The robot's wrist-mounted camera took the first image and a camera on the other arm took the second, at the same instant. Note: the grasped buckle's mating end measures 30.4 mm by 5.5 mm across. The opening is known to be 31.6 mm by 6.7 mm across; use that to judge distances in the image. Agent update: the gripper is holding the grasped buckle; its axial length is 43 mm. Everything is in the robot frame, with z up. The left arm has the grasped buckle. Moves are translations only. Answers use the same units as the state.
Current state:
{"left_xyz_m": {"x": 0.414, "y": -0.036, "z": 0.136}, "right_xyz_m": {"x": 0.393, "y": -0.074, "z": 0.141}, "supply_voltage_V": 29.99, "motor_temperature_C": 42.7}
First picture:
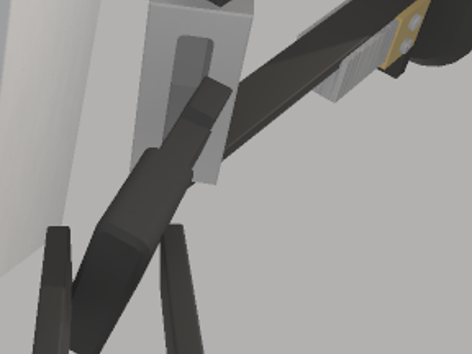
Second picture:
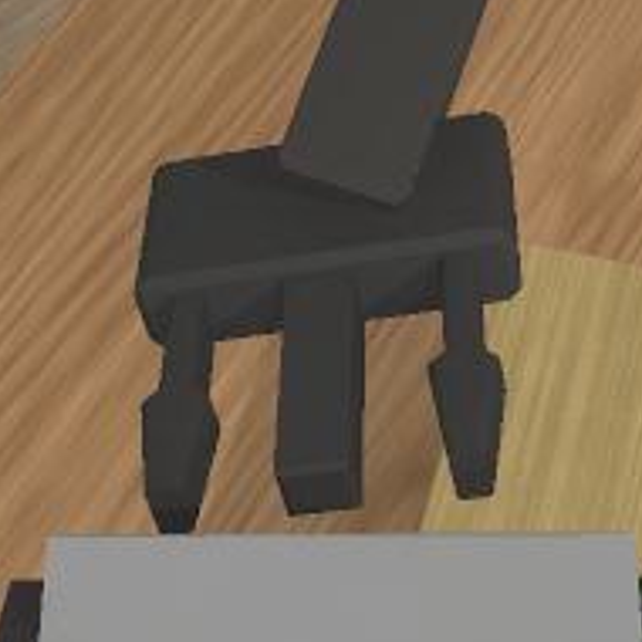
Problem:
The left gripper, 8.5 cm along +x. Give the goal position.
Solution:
{"x": 0.499, "y": -0.036, "z": 0.136}
